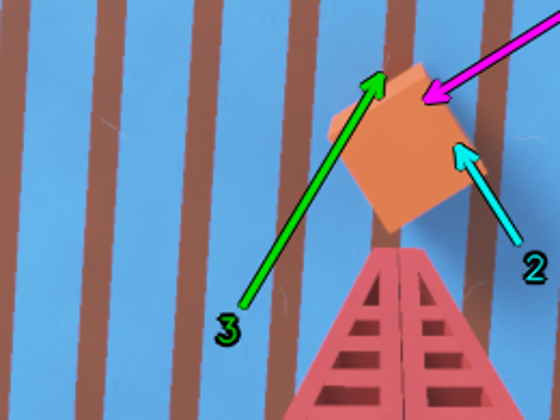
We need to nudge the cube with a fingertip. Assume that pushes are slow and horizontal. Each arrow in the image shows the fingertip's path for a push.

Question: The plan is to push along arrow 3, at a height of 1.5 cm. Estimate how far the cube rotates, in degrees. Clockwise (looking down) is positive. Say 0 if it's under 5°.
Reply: 33
